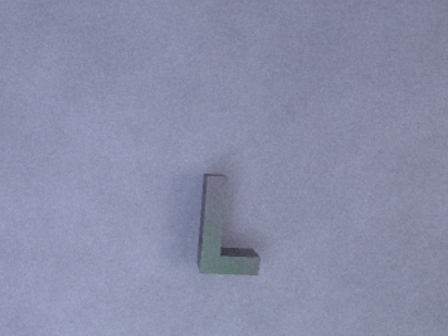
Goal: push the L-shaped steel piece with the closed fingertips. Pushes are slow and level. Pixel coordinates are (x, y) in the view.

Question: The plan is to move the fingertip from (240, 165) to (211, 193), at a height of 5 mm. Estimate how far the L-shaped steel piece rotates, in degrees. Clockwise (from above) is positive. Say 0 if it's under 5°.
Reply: -22
